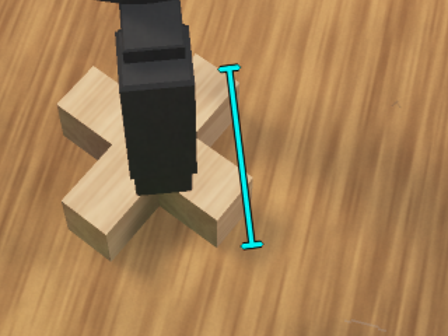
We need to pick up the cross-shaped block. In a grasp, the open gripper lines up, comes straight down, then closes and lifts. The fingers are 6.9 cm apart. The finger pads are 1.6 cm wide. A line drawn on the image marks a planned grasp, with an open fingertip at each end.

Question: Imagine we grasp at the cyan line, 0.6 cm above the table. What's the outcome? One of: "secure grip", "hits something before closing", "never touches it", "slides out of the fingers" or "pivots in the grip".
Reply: slides out of the fingers
